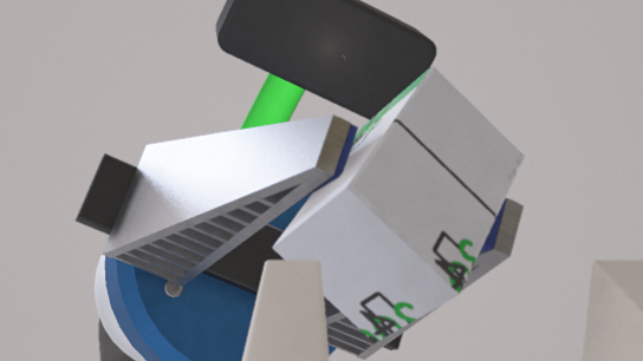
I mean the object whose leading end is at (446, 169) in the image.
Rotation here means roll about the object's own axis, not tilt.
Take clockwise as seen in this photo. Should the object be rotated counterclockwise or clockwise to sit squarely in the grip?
Counterclockwise
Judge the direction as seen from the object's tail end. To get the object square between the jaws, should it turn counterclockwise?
No
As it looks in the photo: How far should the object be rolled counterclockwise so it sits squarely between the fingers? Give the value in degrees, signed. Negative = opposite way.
19.8
